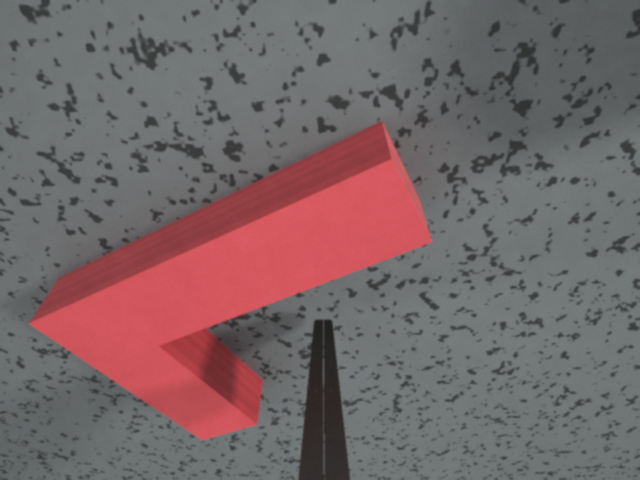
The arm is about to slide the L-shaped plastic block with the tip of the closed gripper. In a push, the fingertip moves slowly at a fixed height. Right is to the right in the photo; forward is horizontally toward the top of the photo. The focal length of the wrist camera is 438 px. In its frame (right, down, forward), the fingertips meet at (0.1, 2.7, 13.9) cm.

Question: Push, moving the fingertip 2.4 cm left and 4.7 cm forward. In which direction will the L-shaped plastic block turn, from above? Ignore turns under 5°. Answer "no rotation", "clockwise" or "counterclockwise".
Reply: counterclockwise

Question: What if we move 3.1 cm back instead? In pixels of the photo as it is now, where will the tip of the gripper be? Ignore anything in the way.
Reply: (322, 380)

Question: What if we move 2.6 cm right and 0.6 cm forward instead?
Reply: (408, 313)
